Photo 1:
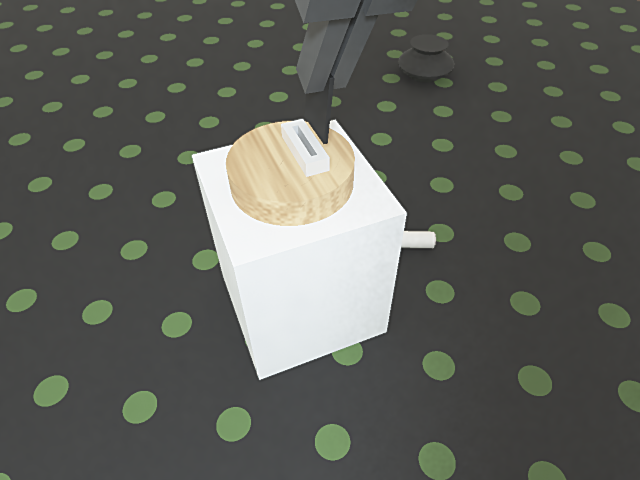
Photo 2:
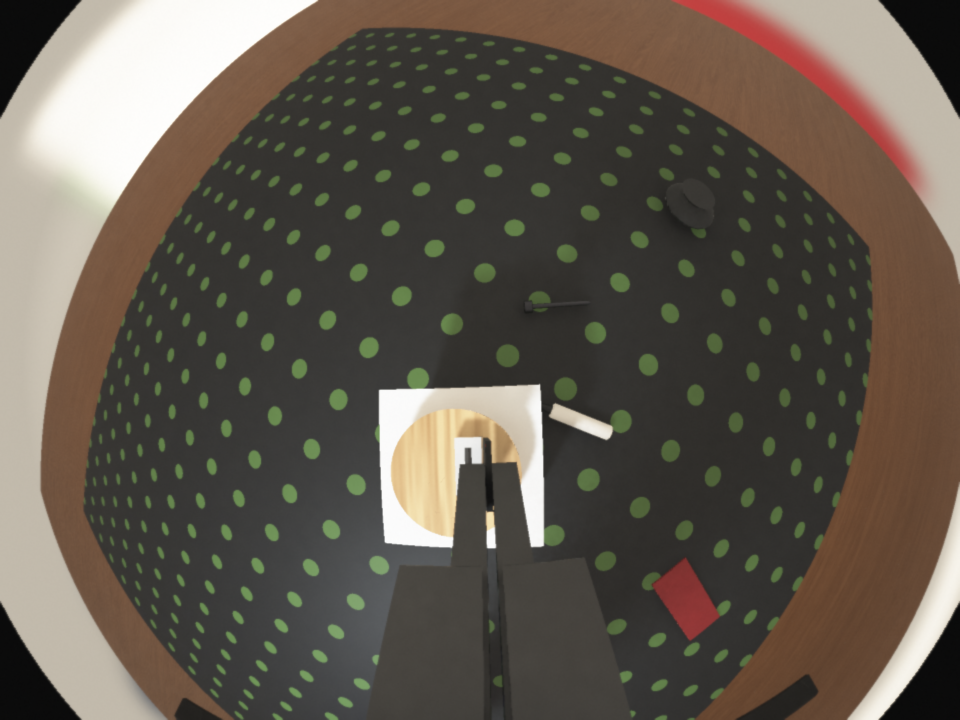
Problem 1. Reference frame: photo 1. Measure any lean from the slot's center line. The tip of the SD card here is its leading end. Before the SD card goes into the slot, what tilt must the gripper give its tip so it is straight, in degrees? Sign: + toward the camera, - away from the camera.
-3°
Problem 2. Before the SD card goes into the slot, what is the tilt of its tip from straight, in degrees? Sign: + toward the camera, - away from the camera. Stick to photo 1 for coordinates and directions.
+3°
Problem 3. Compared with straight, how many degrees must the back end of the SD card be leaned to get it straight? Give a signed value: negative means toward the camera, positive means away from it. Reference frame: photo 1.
-3°
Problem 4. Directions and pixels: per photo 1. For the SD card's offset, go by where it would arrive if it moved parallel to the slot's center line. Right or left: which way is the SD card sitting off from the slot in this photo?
right
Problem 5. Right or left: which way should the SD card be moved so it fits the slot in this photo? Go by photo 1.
left
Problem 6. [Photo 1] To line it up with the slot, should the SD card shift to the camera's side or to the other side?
the camera's side
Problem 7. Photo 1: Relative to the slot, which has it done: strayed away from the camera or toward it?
away
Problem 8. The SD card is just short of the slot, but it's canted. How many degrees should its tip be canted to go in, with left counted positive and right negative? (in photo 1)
-5°
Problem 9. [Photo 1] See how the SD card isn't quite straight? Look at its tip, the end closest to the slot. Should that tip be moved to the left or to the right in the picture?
Right
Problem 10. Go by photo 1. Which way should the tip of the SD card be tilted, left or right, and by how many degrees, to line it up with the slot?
Right, 5 degrees
